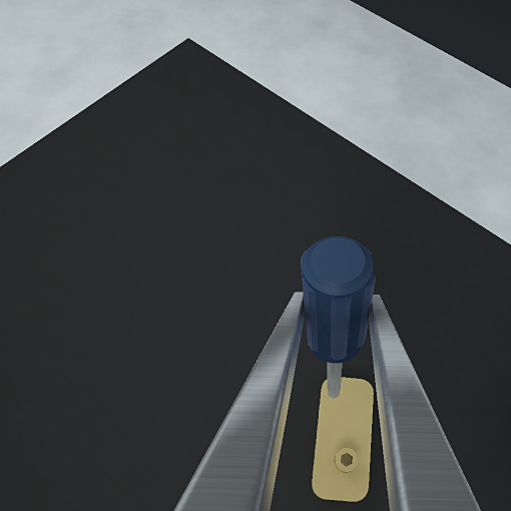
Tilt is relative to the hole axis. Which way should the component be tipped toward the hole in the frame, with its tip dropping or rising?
rising
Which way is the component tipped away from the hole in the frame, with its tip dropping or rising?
dropping
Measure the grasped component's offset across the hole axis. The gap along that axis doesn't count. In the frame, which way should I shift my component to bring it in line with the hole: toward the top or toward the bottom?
bottom
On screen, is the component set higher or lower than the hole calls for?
higher
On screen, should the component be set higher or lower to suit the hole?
lower
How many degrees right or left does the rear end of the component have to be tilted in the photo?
3° right.
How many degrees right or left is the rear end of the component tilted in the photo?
3° left.
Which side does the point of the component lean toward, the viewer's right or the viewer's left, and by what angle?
The viewer's right, 3°
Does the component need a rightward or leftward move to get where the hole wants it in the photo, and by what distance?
Rightward, 11.3 mm
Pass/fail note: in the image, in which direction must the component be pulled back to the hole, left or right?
Right
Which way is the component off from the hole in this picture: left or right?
left
